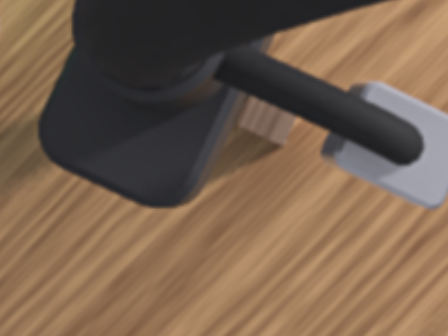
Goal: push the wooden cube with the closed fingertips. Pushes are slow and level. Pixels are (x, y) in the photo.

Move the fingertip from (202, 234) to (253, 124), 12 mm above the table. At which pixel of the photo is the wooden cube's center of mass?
(270, 112)

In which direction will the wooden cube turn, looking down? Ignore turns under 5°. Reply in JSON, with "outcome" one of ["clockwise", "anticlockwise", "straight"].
{"outcome": "clockwise"}
